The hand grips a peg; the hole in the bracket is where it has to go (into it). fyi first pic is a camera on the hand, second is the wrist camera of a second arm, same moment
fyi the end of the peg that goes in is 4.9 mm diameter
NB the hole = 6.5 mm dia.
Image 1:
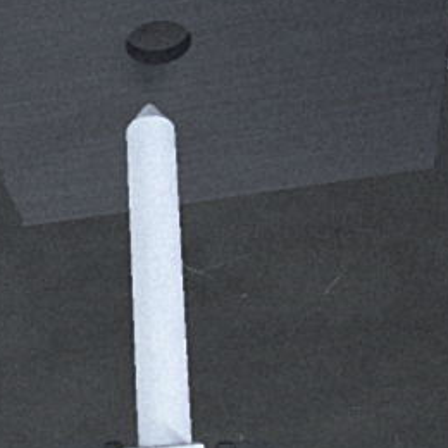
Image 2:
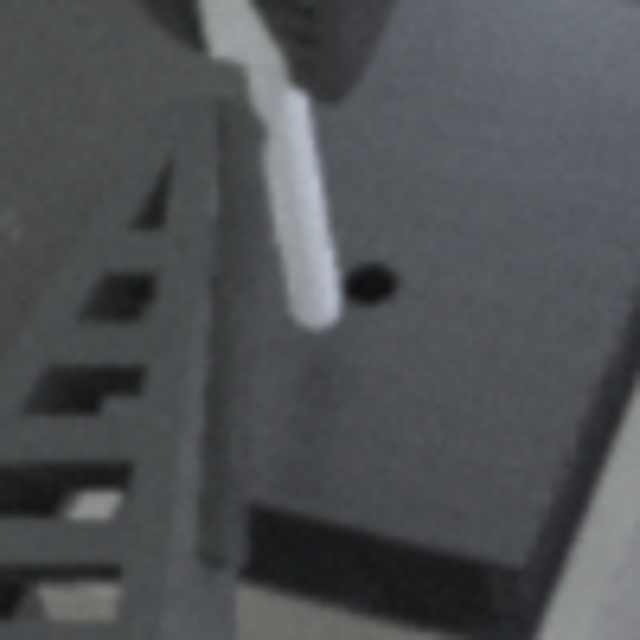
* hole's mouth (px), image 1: (158, 43)
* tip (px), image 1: (149, 107)
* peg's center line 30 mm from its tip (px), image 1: (161, 367)
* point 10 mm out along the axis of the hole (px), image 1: (164, 129)
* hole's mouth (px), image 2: (370, 284)
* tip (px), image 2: (320, 328)
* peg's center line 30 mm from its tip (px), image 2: (282, 118)
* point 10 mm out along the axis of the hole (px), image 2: (360, 220)
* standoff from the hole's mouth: 1.2 mm
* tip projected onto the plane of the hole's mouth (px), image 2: (321, 335)
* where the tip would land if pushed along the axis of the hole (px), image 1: (148, 97)

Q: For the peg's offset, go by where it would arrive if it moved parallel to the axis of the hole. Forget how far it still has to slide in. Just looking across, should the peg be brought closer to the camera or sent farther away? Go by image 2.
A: farther away

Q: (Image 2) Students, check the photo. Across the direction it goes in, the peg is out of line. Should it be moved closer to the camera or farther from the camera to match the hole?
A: Farther

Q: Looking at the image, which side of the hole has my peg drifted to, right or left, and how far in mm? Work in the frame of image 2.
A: Left, 6.0 mm

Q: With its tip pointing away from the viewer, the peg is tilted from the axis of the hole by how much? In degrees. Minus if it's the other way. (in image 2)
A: -1

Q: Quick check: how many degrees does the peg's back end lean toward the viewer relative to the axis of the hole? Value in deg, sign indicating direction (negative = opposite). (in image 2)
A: -1

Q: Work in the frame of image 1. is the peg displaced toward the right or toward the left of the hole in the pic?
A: toward the left
